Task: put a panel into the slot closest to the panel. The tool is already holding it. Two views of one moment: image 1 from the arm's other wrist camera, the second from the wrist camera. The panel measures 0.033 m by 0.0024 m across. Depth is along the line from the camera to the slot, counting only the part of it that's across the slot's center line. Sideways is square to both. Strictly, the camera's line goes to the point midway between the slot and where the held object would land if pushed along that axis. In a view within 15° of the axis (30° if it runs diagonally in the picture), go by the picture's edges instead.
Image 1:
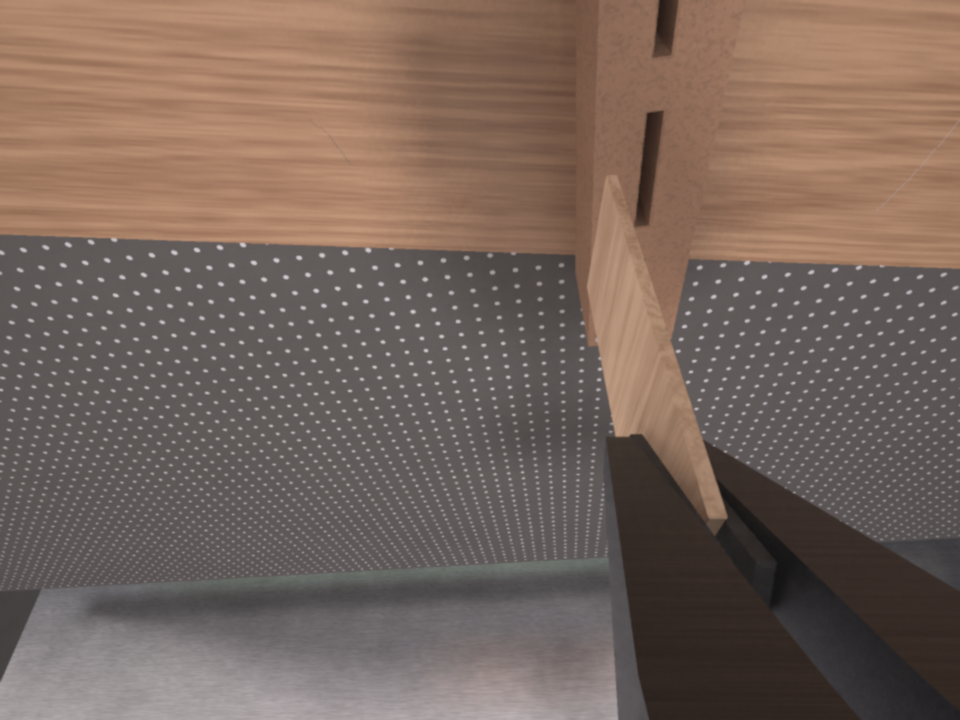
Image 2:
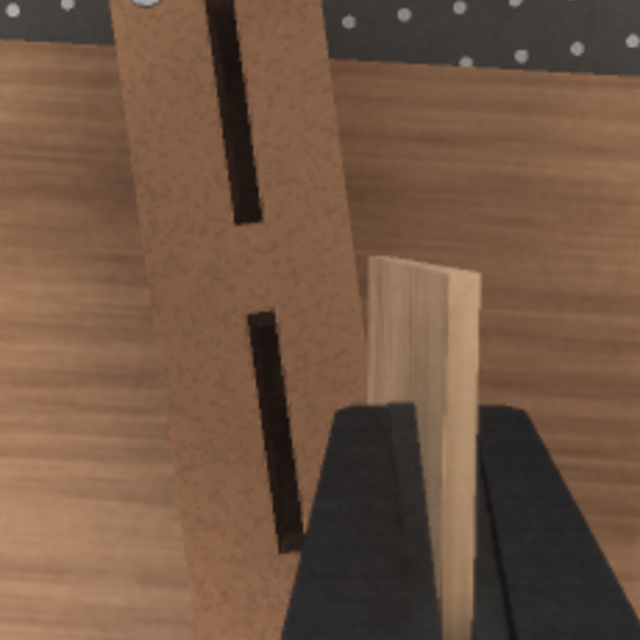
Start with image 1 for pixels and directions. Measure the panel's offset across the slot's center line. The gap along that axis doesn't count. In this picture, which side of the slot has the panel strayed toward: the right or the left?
It has strayed toward the left.

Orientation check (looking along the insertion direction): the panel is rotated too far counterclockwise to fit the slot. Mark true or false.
False

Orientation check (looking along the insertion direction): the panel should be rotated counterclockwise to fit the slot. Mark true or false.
True

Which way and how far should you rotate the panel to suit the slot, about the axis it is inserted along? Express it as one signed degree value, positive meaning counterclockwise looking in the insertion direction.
+8°

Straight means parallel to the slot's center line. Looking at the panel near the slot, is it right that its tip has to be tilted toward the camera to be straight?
Yes

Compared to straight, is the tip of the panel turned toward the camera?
No

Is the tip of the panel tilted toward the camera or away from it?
away

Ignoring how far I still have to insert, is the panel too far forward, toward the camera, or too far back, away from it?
It's too far back.

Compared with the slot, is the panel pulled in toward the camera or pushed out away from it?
Pushed out
